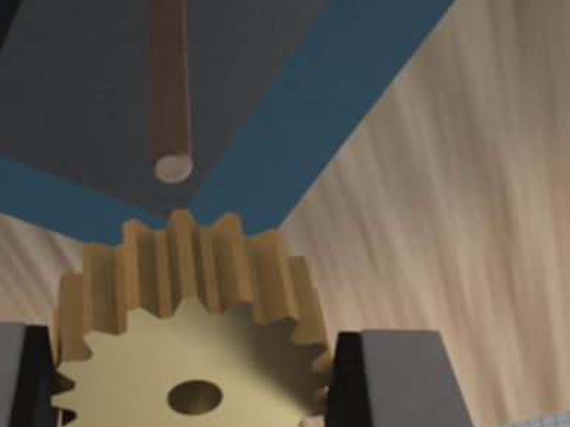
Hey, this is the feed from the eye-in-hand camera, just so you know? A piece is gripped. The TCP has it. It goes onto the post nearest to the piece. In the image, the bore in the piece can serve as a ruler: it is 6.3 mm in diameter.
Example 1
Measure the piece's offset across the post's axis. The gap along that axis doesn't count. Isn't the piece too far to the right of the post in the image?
Yes
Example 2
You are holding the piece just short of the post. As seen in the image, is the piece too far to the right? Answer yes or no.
Yes
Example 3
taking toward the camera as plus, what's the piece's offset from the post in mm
+5.9 mm
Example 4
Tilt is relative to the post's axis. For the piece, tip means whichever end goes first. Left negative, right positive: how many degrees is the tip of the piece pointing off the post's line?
-2°
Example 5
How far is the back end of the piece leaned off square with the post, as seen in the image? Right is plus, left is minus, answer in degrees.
2°
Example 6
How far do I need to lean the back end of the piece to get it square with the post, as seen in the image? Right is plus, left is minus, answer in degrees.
-2°
